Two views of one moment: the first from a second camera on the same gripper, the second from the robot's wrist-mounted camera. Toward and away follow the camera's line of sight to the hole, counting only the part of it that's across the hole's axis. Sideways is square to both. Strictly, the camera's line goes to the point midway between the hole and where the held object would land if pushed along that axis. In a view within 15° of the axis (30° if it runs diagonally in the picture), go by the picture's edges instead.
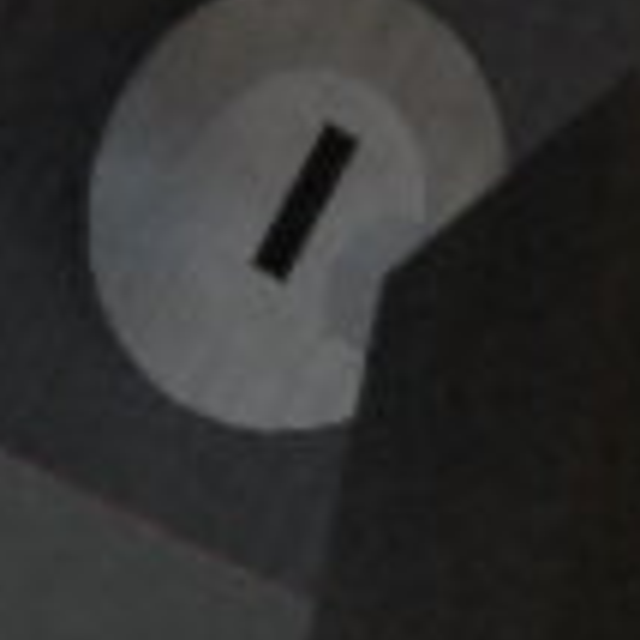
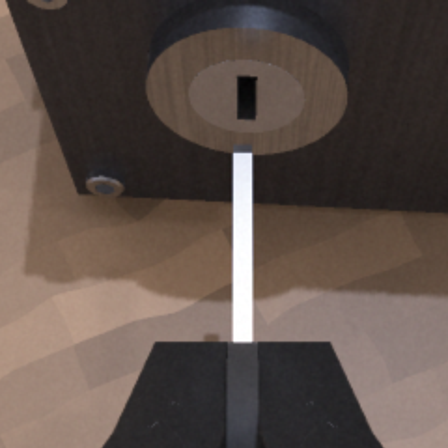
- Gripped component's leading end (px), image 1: (356, 261)
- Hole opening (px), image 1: (305, 201)
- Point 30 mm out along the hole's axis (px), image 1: (577, 304)
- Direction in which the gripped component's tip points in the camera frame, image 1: [-0.48, -0.03, 0.88]
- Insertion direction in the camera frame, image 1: [-0.52, -0.06, 0.85]
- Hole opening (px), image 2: (246, 98)
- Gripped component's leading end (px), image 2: (242, 150)
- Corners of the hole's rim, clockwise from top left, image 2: (236, 75), (257, 76), (256, 120), (237, 119)
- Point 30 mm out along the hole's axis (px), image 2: (232, 327)
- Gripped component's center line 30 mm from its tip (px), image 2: (242, 392)
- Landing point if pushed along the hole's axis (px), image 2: (246, 88)
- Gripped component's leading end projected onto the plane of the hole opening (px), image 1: (288, 234)
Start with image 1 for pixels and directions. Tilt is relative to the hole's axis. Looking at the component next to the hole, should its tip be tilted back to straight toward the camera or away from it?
Its tip should be tilted back toward the camera.
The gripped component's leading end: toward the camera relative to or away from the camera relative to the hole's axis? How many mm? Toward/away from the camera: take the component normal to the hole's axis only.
Toward, 0.2 mm
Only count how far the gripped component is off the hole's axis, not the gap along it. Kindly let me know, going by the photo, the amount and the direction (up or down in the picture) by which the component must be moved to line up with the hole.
Up, 2.0 mm
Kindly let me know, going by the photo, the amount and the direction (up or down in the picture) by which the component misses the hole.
Down, 2.0 mm
